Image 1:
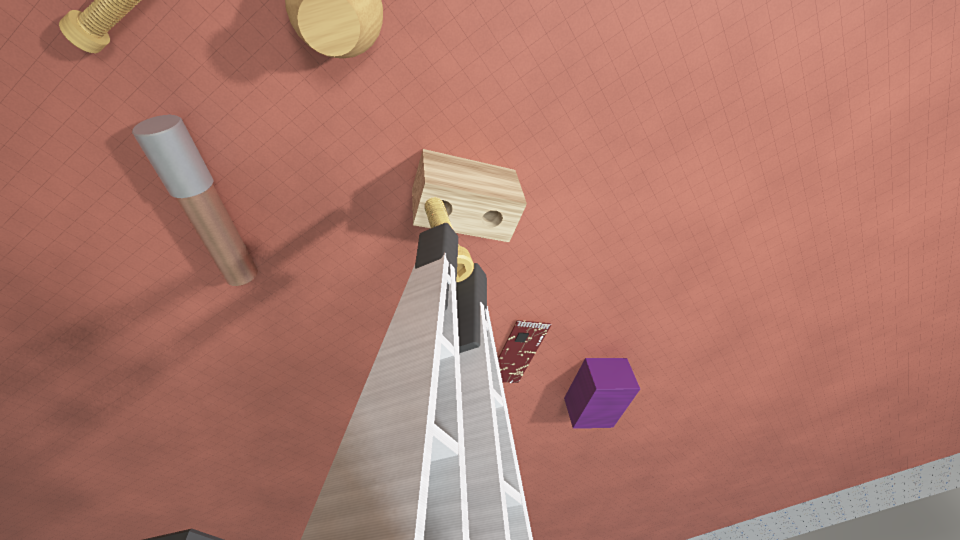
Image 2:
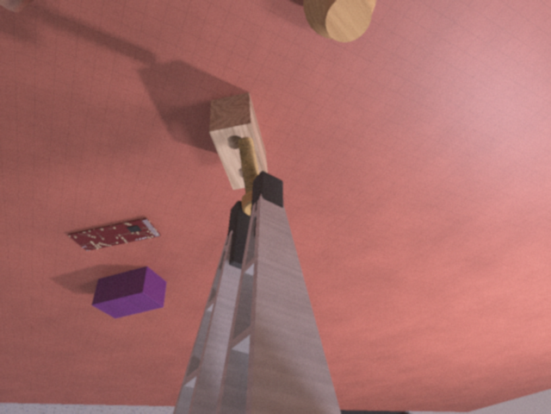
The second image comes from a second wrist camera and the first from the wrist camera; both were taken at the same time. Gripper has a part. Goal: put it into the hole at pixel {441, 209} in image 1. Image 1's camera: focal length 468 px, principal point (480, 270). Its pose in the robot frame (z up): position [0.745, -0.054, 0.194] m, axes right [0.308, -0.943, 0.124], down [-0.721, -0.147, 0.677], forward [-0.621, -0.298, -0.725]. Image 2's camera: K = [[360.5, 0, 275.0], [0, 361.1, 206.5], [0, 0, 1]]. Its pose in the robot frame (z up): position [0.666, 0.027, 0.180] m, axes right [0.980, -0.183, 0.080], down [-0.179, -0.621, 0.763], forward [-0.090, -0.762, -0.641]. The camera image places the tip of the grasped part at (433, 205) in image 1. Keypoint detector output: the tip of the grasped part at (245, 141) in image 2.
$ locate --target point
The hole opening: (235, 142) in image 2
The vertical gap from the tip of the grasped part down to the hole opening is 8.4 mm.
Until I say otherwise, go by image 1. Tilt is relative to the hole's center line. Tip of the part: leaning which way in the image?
Left
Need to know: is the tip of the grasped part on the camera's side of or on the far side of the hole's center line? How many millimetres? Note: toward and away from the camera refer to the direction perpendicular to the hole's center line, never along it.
Camera's side, 8 mm
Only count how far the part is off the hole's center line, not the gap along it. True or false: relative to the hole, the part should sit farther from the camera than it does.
True
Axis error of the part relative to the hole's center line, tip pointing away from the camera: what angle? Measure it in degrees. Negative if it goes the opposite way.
+1
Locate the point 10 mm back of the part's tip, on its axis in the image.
(438, 218)
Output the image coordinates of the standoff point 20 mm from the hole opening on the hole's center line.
(444, 238)
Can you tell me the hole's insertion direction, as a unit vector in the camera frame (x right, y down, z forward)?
[-0.12, -0.68, 0.73]
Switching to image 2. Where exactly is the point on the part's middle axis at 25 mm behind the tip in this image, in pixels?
(251, 180)
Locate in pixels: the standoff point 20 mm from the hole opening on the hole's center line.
(235, 168)
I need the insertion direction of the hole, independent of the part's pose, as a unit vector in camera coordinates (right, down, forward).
[-0.08, -0.76, 0.64]
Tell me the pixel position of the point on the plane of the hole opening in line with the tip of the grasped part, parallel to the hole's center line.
(244, 131)
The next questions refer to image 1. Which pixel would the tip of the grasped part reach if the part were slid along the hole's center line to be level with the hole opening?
(432, 193)
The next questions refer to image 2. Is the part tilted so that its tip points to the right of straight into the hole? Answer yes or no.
no
